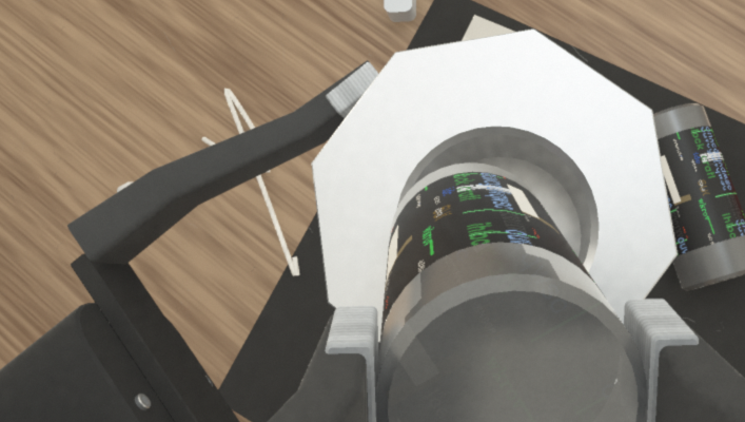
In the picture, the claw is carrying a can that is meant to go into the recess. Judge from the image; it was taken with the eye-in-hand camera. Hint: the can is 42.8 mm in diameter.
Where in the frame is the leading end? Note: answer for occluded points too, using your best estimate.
(469, 239)
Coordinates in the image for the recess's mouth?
(495, 226)
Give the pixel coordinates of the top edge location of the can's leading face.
(470, 168)
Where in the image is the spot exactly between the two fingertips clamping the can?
(500, 355)
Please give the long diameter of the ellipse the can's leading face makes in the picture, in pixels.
144
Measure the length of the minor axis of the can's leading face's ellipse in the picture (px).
137
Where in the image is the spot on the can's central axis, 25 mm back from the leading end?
(476, 268)
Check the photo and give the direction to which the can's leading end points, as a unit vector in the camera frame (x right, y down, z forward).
[-0.02, -0.23, 0.97]
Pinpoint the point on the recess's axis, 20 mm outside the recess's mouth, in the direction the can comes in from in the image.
(492, 219)
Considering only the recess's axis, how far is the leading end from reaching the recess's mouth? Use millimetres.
Can't tell exactly from nearly end-on: roughly 0 to 14 mm. A look from the side would settle it.
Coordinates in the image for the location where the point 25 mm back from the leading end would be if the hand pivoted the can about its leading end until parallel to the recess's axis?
(462, 232)
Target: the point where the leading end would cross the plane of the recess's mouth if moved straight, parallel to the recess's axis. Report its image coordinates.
(470, 241)
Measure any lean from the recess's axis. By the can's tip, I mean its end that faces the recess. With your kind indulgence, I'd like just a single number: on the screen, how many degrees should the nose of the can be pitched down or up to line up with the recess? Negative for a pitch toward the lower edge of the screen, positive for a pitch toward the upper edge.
-20°
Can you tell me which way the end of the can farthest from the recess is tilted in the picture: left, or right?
Right
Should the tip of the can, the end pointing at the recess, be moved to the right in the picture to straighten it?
Yes
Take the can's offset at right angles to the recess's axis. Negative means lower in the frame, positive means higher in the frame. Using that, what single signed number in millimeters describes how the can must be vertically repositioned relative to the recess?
+4.2 mm
